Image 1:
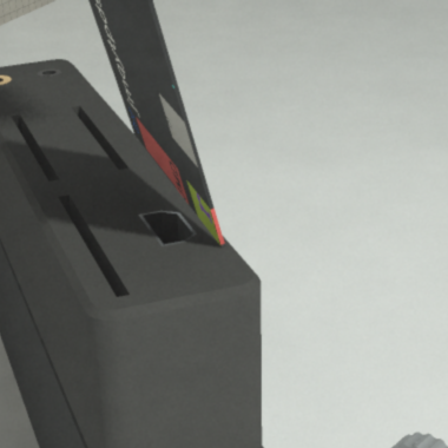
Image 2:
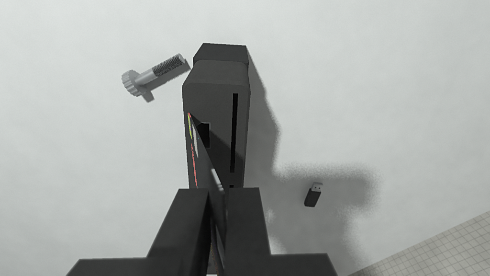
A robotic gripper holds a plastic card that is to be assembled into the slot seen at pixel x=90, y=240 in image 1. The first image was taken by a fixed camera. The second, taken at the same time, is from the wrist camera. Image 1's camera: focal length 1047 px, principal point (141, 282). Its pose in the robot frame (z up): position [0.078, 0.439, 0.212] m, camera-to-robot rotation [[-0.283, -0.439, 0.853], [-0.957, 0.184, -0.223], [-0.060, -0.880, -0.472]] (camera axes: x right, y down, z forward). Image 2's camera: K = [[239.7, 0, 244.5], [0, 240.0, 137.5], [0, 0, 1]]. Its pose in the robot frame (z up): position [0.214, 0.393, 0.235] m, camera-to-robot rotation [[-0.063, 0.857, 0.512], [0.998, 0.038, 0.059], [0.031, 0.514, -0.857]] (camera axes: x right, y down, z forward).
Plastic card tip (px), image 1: (176, 186)
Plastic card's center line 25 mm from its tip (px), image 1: (149, 101)
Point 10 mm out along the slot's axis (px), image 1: (86, 200)
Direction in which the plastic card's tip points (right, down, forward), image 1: [0.27, 0.70, 0.66]
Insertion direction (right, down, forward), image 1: [0.06, 0.88, 0.47]
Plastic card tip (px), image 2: (192, 155)
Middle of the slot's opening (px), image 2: (233, 136)
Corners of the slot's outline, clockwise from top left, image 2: (233, 93), (238, 93), (234, 172), (230, 172)
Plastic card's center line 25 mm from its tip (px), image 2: (198, 174)
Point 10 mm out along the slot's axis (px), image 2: (233, 145)
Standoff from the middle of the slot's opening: 5 mm
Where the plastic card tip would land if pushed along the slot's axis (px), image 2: (194, 150)
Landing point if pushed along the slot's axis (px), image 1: (177, 204)
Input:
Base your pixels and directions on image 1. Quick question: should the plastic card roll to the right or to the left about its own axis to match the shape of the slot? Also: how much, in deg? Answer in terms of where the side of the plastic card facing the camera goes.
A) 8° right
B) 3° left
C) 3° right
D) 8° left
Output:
B
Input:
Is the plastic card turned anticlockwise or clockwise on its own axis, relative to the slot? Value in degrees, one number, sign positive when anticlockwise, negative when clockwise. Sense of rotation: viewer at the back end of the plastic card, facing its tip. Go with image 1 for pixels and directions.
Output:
3
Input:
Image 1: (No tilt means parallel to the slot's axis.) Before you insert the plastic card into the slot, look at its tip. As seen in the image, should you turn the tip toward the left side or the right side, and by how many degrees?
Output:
The left side, 13 degrees
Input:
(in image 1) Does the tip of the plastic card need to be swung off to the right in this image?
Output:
No.
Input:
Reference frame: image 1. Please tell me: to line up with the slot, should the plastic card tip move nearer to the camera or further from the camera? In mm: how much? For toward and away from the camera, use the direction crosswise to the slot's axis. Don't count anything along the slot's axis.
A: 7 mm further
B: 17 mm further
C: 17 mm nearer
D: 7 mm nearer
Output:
C
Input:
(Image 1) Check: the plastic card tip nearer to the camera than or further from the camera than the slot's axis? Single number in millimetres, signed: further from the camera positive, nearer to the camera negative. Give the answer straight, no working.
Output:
17
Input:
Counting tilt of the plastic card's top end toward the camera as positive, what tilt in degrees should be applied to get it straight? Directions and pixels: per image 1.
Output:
-15°
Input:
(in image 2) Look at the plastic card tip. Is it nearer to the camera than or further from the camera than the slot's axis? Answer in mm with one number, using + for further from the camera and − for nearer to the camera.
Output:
14
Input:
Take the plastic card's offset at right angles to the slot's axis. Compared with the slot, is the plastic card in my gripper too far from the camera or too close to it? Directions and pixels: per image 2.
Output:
It's too far from the camera.
